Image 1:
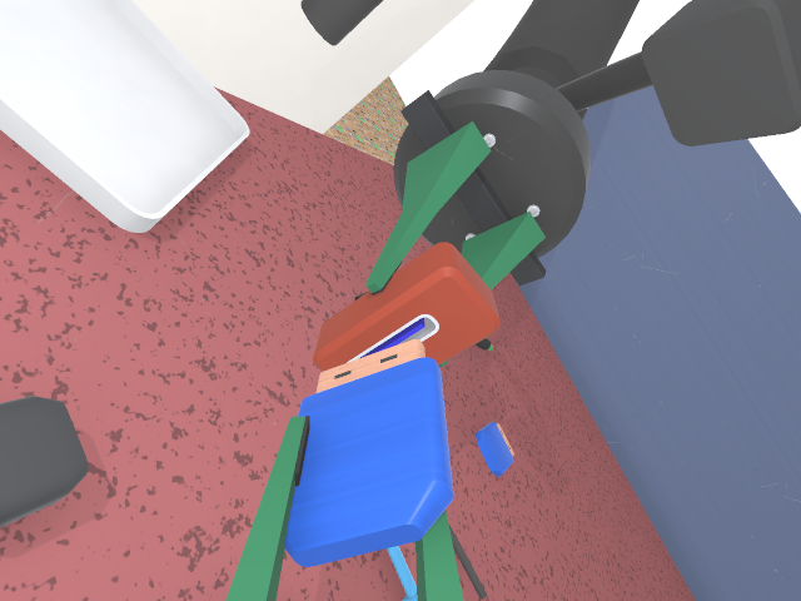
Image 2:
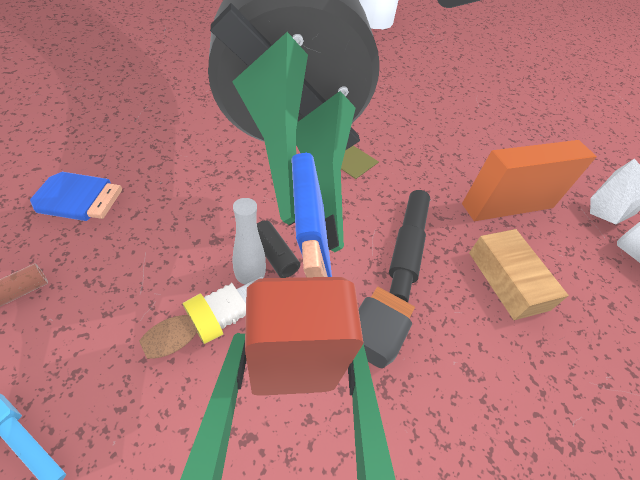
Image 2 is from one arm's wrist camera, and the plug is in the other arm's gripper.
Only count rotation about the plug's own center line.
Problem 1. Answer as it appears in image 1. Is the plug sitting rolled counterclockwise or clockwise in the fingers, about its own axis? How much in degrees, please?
counterclockwise, 30°
